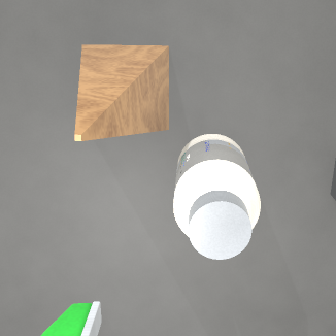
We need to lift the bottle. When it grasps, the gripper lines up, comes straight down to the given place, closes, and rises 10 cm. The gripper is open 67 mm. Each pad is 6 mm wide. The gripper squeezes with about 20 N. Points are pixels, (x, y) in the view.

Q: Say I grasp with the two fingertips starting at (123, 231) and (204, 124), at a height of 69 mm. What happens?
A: The fingers miss it, and close on air.
